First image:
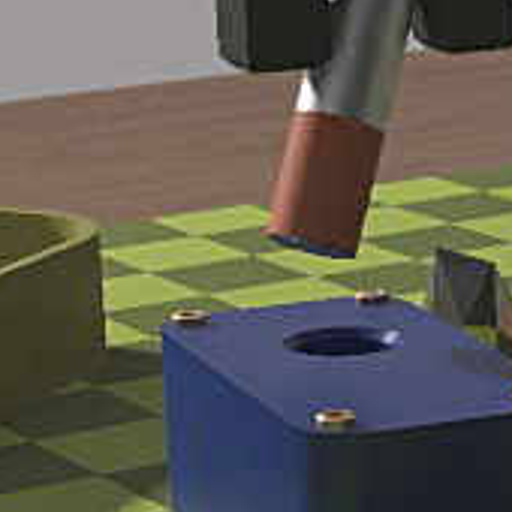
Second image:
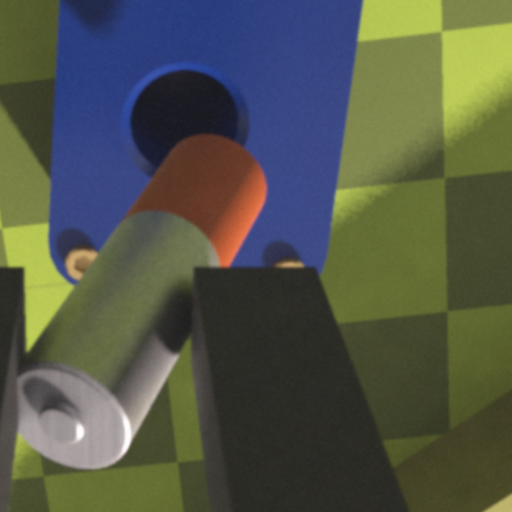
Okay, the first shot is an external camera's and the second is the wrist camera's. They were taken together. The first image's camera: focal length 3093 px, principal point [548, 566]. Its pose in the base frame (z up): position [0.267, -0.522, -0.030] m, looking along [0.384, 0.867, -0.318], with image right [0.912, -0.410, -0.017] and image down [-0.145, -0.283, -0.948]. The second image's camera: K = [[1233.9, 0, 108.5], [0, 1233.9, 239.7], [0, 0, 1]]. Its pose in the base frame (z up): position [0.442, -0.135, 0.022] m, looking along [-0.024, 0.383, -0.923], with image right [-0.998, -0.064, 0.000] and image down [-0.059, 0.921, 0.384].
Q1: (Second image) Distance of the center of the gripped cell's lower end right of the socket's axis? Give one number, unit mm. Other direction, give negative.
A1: 2.6
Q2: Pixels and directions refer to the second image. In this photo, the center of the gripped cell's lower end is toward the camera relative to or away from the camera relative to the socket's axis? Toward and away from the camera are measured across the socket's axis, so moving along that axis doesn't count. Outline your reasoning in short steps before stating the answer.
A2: The second image: tip at [215, 180], socket at [184, 125]
The first image: tip at [310, 248], socket at [342, 341]
Let g be the gap along the axis, d the offset away from the second image's camera, and s the offset to the right in the second image
s ≈ 2.6 mm
In the second image it looks 8.0 mm out along the axis: 0.3 g + 0.95 d - 0.02 s = 8.0
In the first image it looks 14.4 mm out along the axis: 0.97 g + 0.2 d - 0.15 s = 14.4
Solving: g = 14.4 mm, d = 3.9 mm
Answer: Away
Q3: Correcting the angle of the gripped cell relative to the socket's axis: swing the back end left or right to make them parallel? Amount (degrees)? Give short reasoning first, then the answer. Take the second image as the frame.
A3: Tip at [215, 180]
50 mm back along its center line: [64, 418]
If it were straight, that would be at [256, 354]
The difference has a component of 206.6 px left
At about 9.93 px/mm, that's 206.6 / 9.93 = 20.8 mm
Its back end leans asin(20.8 / 50) = 25° that way, so its tip points right
Answer: 25° right
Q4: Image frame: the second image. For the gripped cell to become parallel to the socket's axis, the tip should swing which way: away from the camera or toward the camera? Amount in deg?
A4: 7° away
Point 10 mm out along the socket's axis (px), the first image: [340, 278]
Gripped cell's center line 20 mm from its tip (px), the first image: [340, 123]
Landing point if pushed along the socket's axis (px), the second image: [207, 146]
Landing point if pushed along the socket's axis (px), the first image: [314, 339]
